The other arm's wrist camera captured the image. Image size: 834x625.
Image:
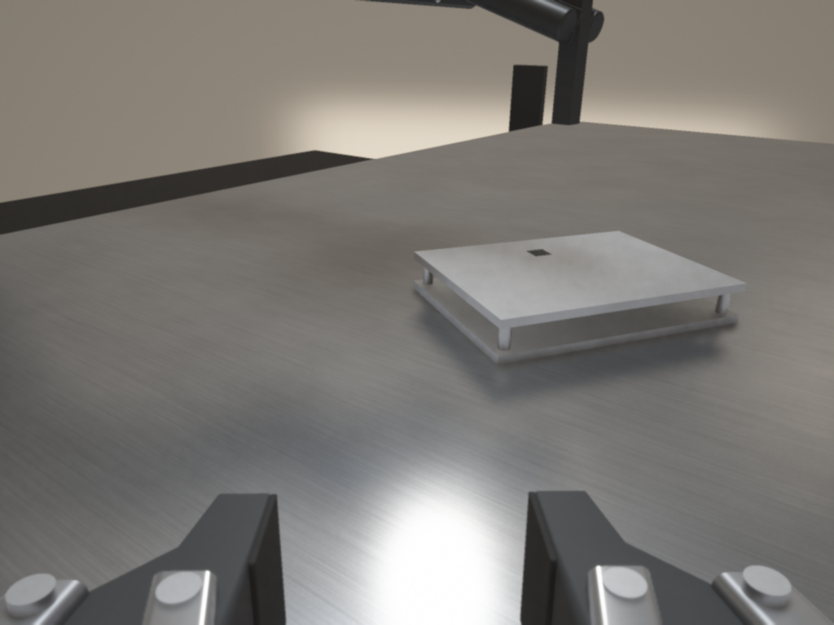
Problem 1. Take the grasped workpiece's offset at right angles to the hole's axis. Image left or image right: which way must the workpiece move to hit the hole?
Image left
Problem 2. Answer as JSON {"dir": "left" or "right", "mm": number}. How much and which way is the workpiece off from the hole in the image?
{"dir": "right", "mm": 6.2}
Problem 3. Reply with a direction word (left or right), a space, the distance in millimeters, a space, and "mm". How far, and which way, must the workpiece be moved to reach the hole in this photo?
left 6.2 mm
